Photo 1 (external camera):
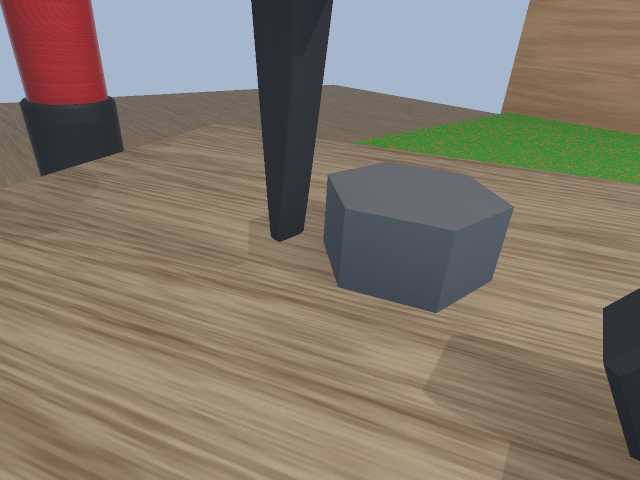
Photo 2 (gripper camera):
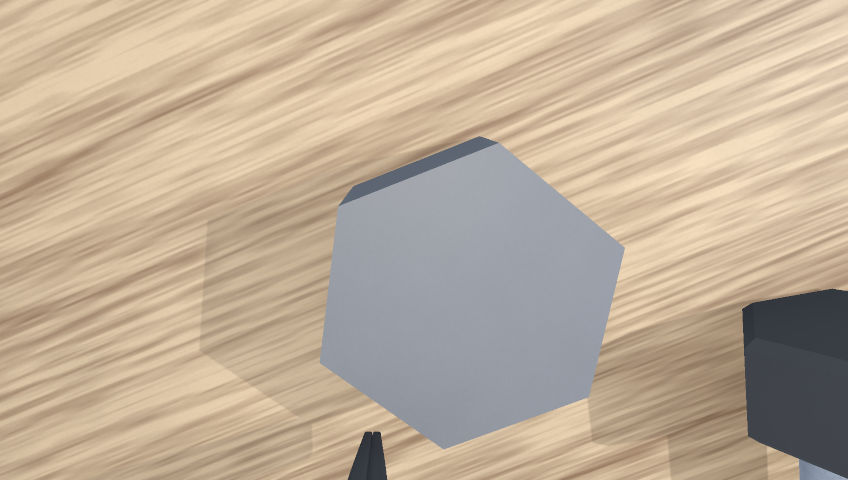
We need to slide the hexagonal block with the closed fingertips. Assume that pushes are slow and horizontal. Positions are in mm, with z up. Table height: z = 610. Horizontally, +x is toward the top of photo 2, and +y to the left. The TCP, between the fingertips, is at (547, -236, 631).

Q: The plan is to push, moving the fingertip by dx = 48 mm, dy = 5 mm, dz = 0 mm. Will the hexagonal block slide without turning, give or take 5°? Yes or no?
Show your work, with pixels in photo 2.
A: The push goes from (373, 450) to (352, 303).
In photo 2, it goes mostly up.
The center of mass is at (462, 284).
The push's line passes left of the center of mass.
Pushing up, left of the center of mass, turns it clockwise.
Answer: No
